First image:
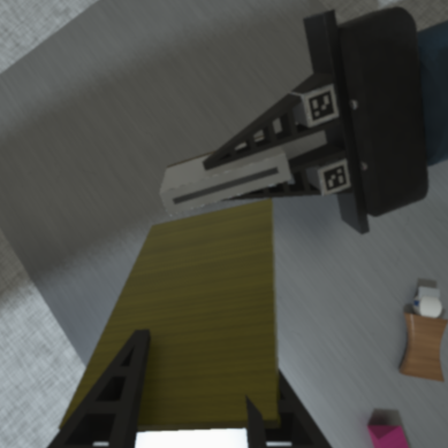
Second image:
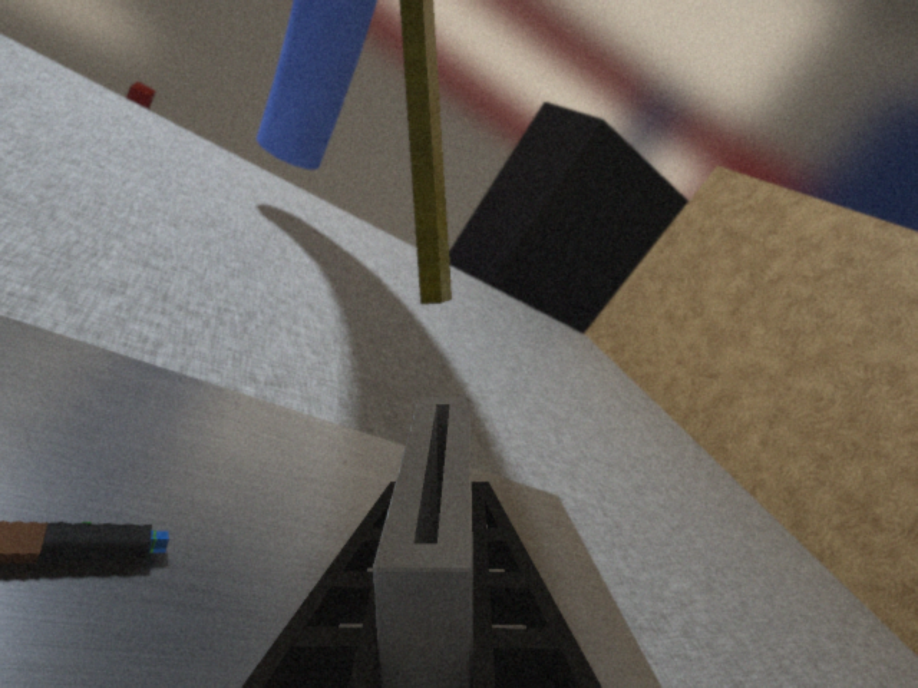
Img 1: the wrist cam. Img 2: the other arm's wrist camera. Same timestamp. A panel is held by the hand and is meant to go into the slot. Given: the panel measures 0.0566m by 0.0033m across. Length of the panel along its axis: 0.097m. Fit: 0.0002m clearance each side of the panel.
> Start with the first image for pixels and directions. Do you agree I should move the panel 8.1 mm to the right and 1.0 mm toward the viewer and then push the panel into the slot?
No. Swing the panel's tail end 8 degrees to the right and 5 degrees toward the viewer, pivoting on its tip. Then make that move, and guide it straight in.
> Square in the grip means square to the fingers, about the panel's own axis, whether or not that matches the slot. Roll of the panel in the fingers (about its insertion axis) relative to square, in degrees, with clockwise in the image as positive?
-17°
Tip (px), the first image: (209, 215)
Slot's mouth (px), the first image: (224, 186)
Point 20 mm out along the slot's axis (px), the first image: (226, 201)
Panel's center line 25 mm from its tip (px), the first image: (202, 248)
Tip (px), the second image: (440, 301)
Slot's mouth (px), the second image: (436, 455)
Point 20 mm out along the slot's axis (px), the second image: (434, 365)
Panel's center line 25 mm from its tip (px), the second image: (432, 180)
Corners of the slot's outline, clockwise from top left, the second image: (436, 404), (449, 404), (437, 544), (413, 544)
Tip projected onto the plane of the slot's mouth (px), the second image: (442, 437)
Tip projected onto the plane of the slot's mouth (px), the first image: (209, 189)
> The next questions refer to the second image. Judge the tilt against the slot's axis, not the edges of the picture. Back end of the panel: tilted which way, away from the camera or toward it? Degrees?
Away from the camera, 9°
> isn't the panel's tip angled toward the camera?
yes
